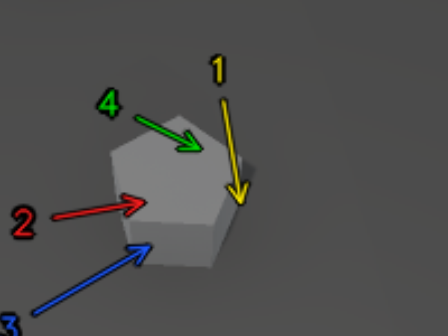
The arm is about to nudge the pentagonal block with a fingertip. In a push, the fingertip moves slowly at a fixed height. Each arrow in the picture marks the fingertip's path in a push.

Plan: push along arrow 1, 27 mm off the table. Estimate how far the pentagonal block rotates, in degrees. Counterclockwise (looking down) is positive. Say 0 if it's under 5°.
-25

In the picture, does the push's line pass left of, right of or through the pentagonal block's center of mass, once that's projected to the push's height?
Right of it

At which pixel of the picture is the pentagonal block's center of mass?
[175, 196]

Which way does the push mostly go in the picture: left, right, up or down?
down

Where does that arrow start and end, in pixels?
From [223, 100] to [240, 202]
